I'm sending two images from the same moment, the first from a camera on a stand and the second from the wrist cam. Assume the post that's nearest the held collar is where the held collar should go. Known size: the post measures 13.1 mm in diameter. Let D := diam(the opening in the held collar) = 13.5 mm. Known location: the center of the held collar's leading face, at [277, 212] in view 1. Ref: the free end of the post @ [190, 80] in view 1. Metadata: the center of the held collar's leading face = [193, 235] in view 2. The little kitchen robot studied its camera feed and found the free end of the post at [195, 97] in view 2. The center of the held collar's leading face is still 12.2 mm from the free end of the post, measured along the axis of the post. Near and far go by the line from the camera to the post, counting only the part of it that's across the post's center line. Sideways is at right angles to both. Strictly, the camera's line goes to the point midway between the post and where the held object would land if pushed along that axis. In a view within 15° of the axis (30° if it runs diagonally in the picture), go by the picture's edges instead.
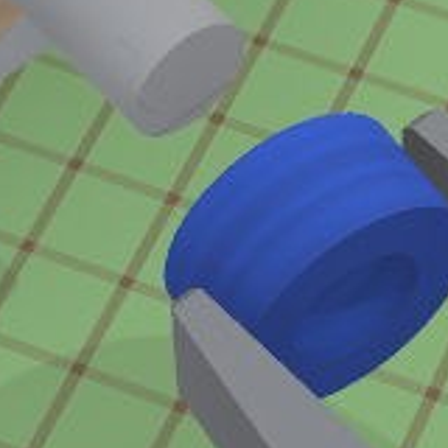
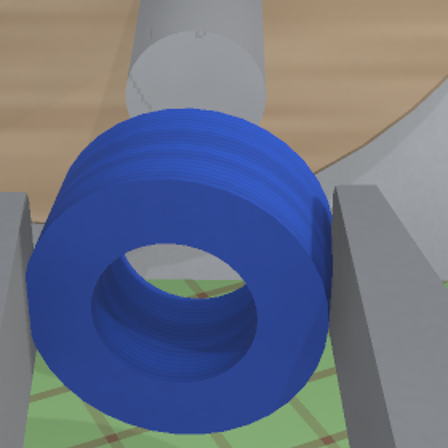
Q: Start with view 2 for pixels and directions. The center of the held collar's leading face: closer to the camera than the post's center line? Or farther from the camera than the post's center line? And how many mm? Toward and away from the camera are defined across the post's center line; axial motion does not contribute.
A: Farther, 8 mm

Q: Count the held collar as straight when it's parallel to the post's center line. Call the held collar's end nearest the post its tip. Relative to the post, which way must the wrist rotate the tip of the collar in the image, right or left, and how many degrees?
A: Left, 6 degrees

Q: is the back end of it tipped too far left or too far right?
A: left
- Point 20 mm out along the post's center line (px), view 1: [331, 219]
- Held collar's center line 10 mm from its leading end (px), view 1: [339, 288]
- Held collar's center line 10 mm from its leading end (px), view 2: [178, 297]
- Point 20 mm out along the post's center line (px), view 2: [189, 204]
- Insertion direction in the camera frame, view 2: [0.05, -0.57, 0.82]
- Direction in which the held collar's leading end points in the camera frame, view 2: [0.15, -0.57, 0.81]
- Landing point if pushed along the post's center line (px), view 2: [196, 169]
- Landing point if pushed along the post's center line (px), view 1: [193, 128]
